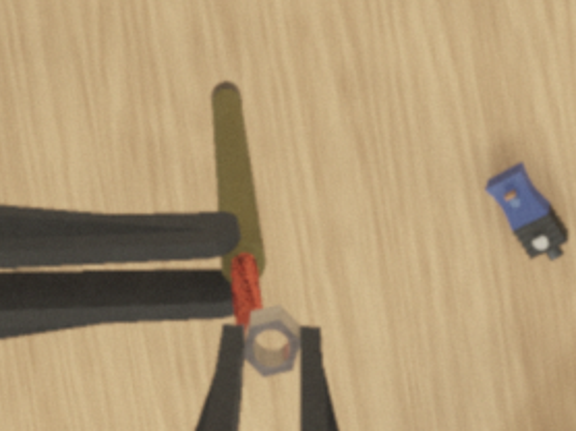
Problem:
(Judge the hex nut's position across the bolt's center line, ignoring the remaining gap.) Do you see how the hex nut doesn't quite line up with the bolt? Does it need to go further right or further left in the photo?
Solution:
It needs to go further left.

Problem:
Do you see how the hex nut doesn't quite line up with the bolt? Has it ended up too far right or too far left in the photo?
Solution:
It's ended up too far right.

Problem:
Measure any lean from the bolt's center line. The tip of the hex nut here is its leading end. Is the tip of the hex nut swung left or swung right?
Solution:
It's swung right.

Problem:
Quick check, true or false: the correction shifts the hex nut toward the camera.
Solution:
False
